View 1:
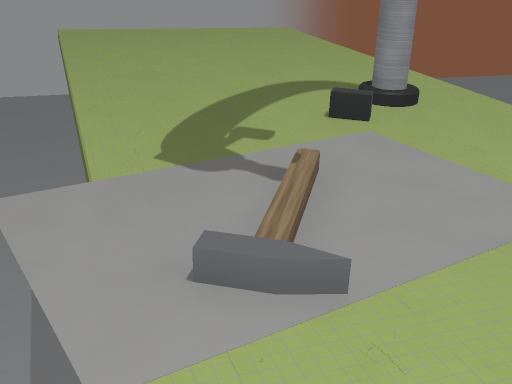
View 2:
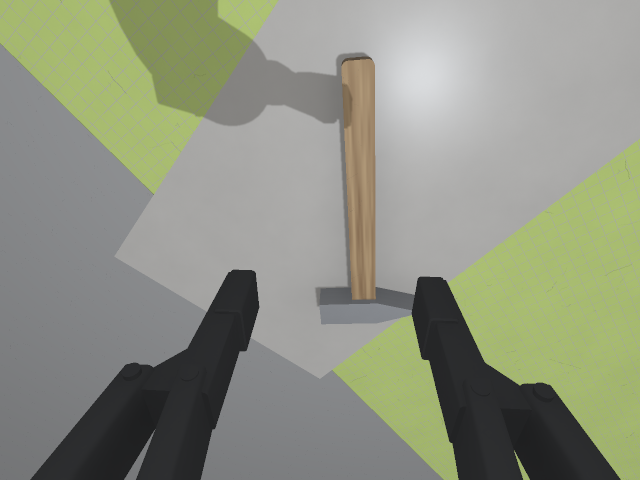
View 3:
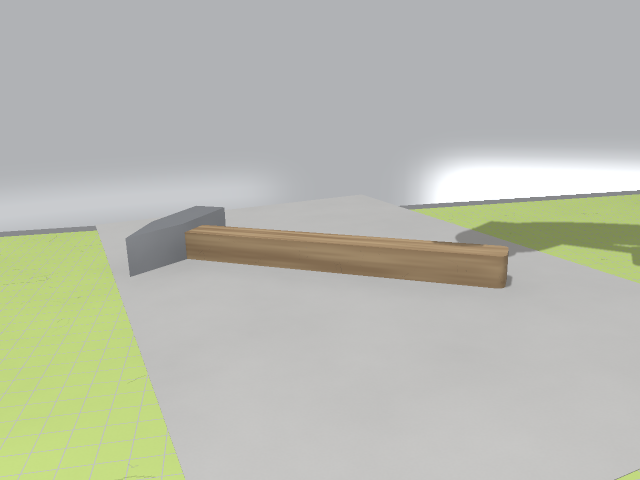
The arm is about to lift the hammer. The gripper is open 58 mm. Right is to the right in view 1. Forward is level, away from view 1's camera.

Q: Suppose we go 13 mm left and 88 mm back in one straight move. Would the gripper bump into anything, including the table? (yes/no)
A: no
